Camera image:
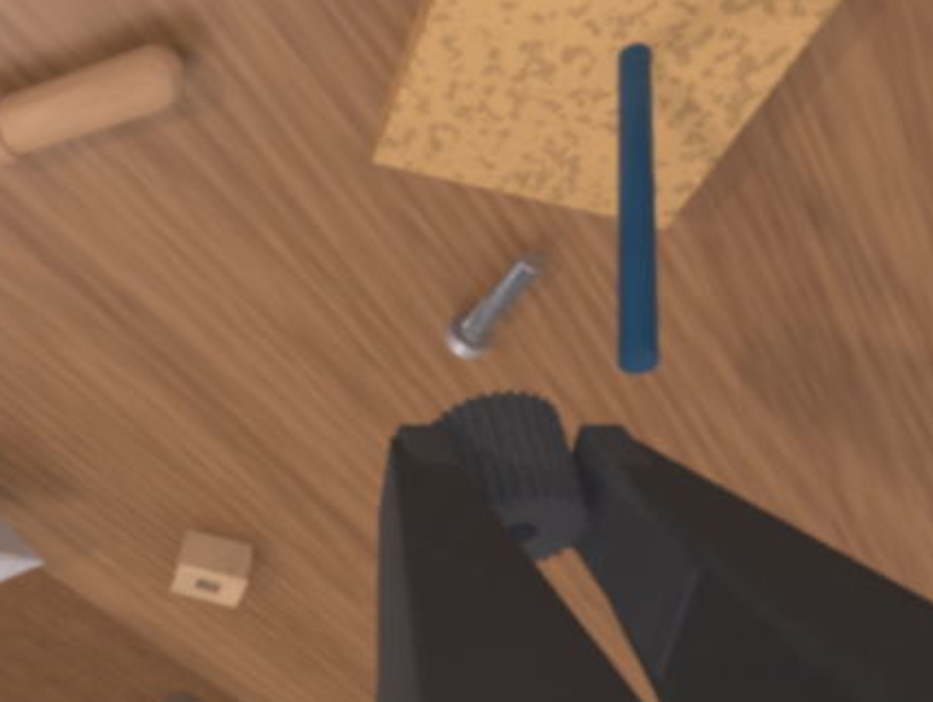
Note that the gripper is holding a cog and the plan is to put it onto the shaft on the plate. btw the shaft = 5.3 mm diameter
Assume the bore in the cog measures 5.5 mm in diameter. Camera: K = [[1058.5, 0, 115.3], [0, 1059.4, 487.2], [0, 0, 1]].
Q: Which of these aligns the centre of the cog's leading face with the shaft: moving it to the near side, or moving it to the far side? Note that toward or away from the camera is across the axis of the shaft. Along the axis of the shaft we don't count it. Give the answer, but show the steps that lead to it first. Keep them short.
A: Leading end at (490, 432), shaft at (638, 362)
Gap along the axis ≈ 6.2 mm
Pushed straight on, it lands at (493, 399)
Its miss has a component of 35.2 px to the far side
Scale that way ≈ 4.22 px/mm
Offset = 35.2 / 4.22 = 8.3 mm
=> near side
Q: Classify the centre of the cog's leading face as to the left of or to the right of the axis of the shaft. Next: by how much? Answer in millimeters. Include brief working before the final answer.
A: Leading end at (490, 432), shaft at (638, 362)
Gap along the axis ≈ 6.2 mm
Pushed straight on, it lands at (493, 399)
Its miss has a component of 143.6 px left
Scale that way ≈ 7.45 px/mm
Offset = 143.6 / 7.45 = 19.3 mm
=> 19.3 mm left
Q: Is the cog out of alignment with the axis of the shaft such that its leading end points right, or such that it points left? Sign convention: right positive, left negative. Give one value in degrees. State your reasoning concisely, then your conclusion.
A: Leading end at (490, 432)
10 mm back along its center line: (505, 486)
If it were straight, that would be at (486, 488)
The difference has a component of 18.2 px right
At about 7.35 px/mm, that's 18.2 / 7.35 = 2.5 mm
Its tail end leans asin(2.5 / 10) = 14° that way, so its leading end points left
=> -14
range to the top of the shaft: 16.5 cm
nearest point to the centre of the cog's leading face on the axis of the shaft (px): (638, 398)
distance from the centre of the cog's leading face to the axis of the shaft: 21.0 mm
